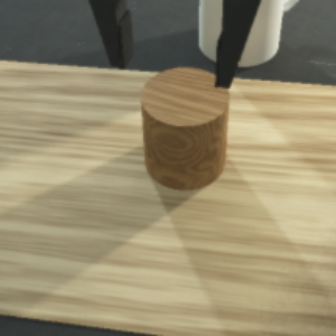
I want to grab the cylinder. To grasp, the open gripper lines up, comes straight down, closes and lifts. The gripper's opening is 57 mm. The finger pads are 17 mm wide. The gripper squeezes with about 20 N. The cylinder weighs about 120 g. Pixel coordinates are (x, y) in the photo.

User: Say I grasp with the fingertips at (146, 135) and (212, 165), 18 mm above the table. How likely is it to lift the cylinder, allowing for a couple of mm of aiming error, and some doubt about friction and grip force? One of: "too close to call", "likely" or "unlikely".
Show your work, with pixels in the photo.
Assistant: Way in: a finger hits the cylinder at (212, 120).
Answer: unlikely
